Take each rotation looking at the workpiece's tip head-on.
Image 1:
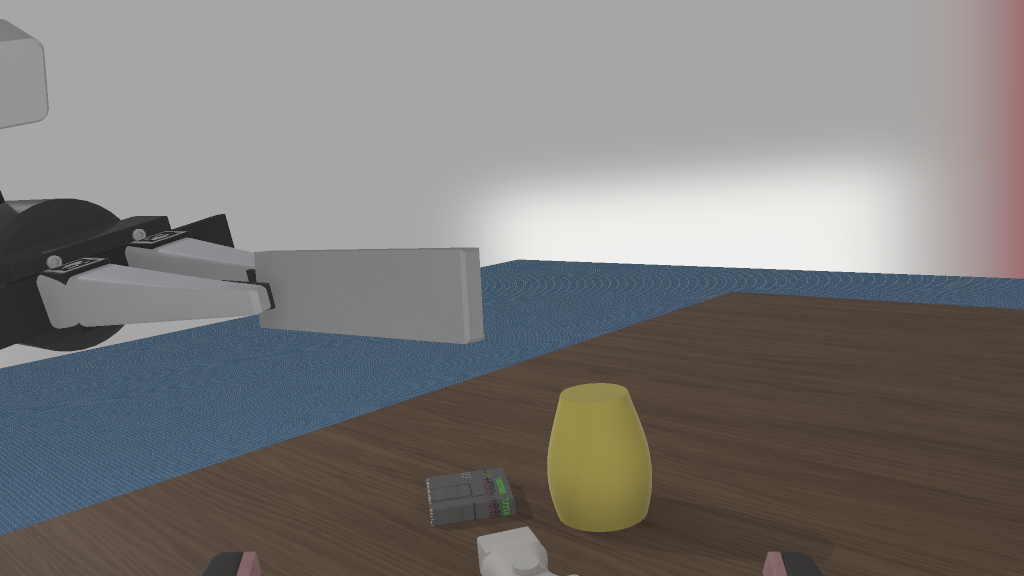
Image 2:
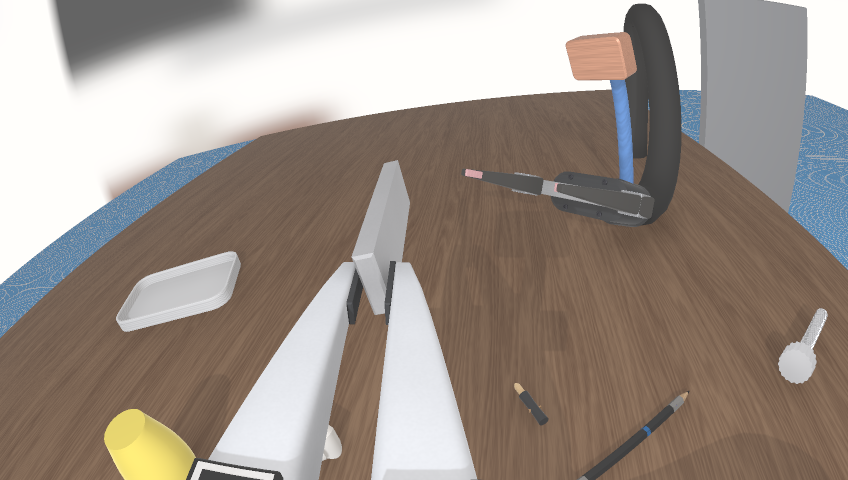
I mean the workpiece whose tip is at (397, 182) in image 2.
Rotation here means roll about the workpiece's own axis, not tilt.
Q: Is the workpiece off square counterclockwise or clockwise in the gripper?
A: clockwise
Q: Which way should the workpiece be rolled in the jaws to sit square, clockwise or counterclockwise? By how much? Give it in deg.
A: 14 deg counterclockwise
